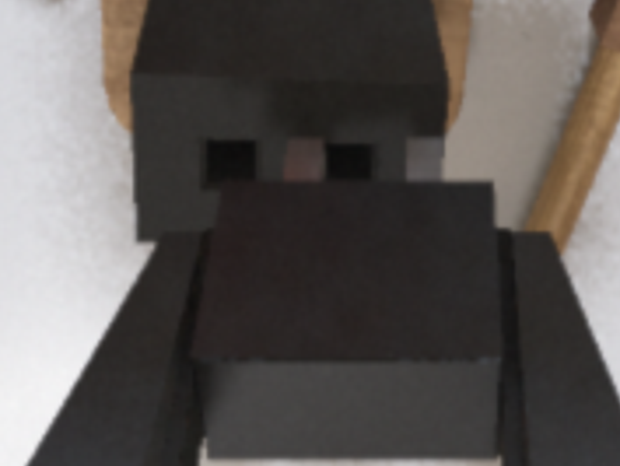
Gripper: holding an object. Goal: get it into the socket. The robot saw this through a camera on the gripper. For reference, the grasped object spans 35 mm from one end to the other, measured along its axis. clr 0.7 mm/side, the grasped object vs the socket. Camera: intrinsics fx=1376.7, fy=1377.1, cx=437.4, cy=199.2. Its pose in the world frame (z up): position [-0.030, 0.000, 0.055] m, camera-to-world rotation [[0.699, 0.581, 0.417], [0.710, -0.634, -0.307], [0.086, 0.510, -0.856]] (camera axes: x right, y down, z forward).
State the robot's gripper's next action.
Swing the object's tail end 5° right and 10° to the near side, pivoting on its tip. Roll it 5° clockwise, as seen from its tail end. Move the object 7.9 mm left and 1.9 mm to the far side. Then guide it straight in.
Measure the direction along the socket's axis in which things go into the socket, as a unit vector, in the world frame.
[0.00, 0.00, -1.00]
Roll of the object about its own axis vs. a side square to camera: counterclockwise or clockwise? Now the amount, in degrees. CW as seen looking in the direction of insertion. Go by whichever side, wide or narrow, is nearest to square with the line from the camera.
Counterclockwise, 5°
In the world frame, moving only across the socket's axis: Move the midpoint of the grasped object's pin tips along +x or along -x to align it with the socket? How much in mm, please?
-x, 4.2 mm
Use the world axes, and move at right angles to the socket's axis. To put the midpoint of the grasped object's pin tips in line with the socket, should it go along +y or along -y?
-y
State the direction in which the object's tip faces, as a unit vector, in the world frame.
[-0.06, 0.18, -0.98]
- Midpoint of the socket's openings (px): [289, 166]
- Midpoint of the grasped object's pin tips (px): [366, 152]
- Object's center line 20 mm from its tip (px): [357, 290]
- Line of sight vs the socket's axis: 29°
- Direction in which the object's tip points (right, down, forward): [0.00, -0.65, 0.76]
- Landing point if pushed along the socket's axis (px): [365, 147]
